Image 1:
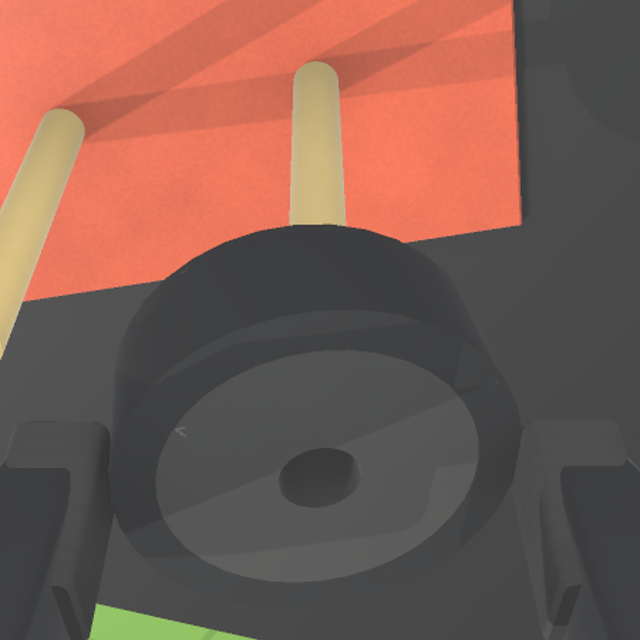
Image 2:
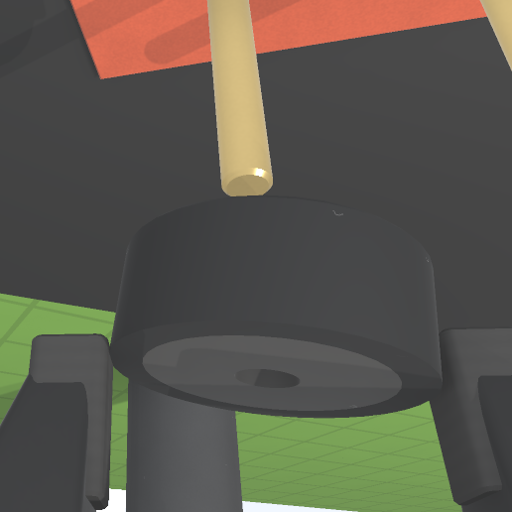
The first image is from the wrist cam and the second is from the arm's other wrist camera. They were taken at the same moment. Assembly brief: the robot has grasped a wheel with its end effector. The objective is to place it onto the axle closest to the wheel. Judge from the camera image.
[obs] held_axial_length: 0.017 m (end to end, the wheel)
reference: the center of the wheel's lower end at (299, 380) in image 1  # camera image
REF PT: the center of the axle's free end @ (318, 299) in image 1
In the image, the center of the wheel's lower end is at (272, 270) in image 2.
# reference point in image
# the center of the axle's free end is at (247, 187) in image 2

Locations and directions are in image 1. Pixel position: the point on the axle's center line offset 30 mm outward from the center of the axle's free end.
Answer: (320, 465)
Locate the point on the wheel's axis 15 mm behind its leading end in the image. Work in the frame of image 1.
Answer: (317, 464)
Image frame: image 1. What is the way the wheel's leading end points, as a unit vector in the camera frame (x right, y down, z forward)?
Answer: [-0.13, -0.60, 0.79]
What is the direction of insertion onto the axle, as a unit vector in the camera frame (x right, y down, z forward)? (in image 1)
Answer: [0.01, -0.67, 0.74]
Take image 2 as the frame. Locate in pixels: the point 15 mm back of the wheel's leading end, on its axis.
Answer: (267, 363)
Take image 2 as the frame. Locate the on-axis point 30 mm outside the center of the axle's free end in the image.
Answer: (265, 354)
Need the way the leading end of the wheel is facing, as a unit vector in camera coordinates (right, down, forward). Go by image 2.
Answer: [0.13, -0.87, 0.47]
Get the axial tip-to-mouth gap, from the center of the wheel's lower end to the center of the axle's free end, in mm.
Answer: 16 mm
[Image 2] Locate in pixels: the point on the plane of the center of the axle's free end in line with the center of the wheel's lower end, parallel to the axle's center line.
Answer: (262, 187)
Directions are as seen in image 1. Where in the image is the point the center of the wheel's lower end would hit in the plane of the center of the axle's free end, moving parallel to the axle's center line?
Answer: (300, 298)
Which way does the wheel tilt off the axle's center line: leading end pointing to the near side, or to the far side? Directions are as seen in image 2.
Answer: near side
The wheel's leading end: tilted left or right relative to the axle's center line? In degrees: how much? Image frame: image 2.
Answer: right, 9°
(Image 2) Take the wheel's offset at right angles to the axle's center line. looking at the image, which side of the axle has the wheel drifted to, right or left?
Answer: right
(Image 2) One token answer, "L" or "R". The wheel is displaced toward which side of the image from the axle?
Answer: R
